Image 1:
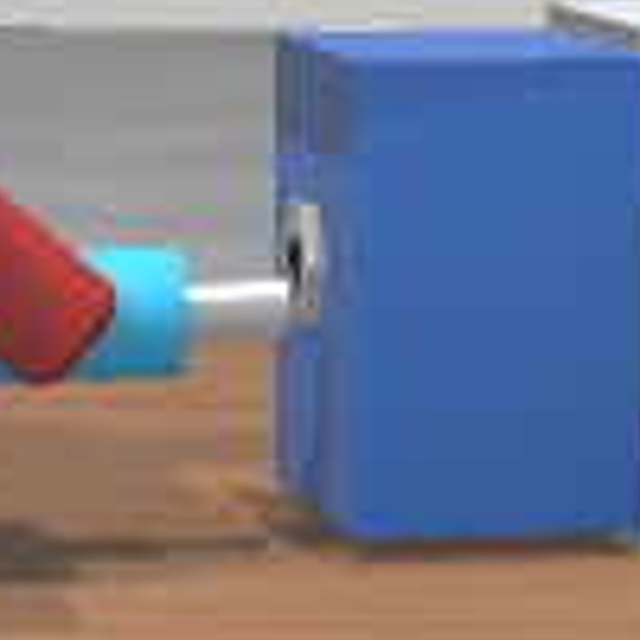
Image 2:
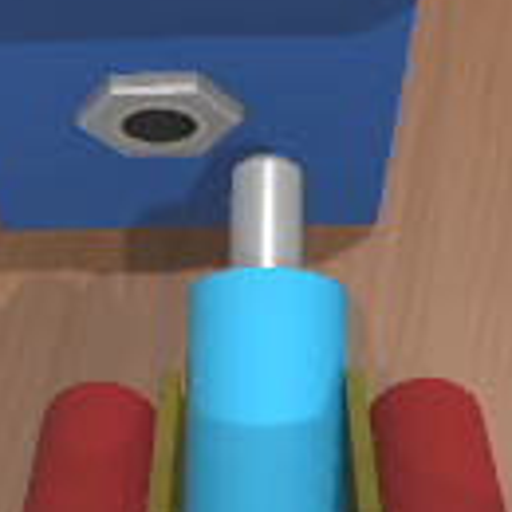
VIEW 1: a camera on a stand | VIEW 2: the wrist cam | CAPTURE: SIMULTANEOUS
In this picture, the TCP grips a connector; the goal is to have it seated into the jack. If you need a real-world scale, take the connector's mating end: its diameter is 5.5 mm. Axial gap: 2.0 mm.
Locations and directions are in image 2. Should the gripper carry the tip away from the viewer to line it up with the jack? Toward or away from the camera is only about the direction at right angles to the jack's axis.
No
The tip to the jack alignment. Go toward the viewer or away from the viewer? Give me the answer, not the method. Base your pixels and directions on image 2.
Toward
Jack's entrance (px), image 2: (159, 126)
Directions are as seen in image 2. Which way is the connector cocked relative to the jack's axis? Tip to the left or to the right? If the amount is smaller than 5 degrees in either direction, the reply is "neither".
neither
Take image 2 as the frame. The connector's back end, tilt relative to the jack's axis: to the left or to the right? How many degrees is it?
Left, 1 degree
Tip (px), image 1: (293, 306)
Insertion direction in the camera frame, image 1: [0.98, -0.03, 0.20]
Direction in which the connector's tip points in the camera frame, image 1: [0.98, -0.05, 0.18]
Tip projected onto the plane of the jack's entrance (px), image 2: (266, 142)
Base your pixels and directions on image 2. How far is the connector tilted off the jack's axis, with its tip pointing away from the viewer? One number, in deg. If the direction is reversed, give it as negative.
-1
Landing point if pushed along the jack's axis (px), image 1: (313, 306)
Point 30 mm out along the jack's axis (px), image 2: (153, 504)
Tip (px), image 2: (266, 164)
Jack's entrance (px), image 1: (295, 261)
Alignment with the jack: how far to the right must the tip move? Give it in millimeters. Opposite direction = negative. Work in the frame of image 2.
-8.5
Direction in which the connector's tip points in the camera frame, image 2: [0.01, -0.98, 0.19]
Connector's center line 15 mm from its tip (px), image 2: (264, 343)
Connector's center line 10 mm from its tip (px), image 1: (187, 311)
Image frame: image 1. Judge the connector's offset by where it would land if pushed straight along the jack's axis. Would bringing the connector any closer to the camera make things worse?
Yes
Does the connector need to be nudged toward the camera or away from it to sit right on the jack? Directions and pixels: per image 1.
Away from it
